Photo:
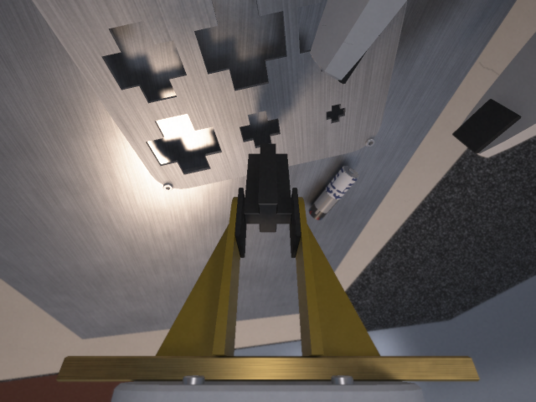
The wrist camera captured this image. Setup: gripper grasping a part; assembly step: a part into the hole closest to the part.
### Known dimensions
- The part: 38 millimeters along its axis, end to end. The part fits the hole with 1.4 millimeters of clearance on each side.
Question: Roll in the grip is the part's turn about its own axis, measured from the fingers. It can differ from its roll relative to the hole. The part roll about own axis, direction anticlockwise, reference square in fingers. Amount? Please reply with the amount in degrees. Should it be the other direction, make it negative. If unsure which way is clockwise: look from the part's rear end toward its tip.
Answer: 0

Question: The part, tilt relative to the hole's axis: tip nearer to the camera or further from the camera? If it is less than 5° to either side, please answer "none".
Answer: none

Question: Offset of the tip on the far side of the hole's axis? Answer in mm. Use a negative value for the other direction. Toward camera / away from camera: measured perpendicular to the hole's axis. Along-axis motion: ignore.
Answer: 2.4

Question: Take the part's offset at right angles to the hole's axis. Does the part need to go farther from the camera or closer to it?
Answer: Closer to the camera, by 2.4 mm.

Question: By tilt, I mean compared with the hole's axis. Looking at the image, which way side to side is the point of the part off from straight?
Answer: Right

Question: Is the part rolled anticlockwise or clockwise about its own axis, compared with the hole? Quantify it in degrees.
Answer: Clockwise, 9°

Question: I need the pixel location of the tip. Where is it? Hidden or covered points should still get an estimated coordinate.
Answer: [268, 159]

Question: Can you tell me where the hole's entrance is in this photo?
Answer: [260, 130]

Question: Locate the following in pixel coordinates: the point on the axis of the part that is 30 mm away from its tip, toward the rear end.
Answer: [268, 203]

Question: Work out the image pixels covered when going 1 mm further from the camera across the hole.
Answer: 1.6

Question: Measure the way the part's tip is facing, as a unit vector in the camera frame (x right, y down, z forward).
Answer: [0.00, -0.75, 0.66]

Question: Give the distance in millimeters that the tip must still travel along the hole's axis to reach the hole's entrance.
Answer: 23.3 mm

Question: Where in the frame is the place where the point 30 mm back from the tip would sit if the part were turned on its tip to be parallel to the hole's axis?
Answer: [278, 201]

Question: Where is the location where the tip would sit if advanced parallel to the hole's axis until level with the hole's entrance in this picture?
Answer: [261, 134]
